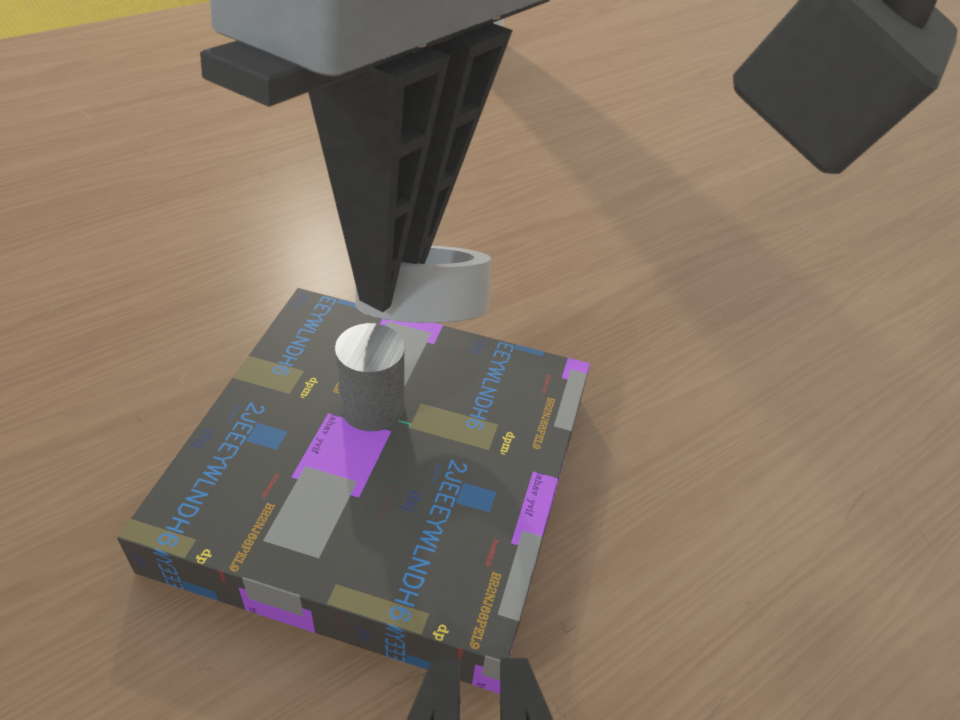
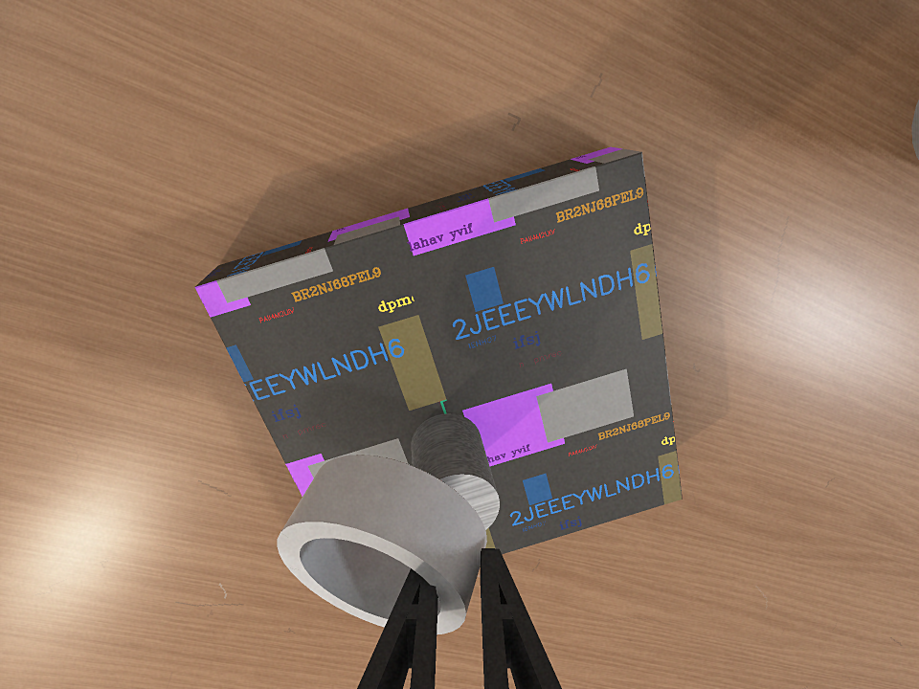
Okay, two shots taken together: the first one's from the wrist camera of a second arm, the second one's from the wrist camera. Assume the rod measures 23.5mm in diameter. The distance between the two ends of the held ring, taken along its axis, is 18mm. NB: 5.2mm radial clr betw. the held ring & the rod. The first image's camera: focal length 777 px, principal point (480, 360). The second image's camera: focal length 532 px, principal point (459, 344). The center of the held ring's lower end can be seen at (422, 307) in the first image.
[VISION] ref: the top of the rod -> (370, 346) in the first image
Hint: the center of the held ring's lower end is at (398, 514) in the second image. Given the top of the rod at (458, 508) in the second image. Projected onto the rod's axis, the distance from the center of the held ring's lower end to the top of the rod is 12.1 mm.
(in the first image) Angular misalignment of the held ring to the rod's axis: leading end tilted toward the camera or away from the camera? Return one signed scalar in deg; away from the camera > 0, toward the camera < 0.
-29

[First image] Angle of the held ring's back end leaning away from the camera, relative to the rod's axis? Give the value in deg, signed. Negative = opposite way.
29

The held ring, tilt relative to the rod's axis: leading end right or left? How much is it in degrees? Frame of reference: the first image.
Left, 1 deg

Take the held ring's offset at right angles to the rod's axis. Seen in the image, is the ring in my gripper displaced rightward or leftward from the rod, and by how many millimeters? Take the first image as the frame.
Rightward, 17.9 mm

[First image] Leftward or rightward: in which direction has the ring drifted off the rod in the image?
Rightward

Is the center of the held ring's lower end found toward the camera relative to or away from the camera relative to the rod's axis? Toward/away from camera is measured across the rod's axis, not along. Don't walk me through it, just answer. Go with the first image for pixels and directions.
Away

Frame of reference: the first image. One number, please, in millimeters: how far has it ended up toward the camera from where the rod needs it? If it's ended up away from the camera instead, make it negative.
-7.0 mm
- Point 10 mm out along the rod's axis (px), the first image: (369, 325)
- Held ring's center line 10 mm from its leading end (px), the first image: (423, 278)
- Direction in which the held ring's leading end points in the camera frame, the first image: [-0.04, 0.96, 0.29]
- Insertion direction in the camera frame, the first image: [-0.07, 0.69, 0.72]
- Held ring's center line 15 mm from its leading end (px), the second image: (373, 571)
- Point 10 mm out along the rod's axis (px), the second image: (463, 534)
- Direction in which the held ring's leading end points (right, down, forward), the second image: [0.29, -0.62, 0.73]
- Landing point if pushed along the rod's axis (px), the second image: (397, 483)
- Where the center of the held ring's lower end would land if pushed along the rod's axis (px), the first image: (421, 332)

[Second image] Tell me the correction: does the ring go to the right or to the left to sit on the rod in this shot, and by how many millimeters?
To the right, 15.5 millimeters

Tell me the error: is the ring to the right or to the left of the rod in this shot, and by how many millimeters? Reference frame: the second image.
To the left, 15.5 millimeters
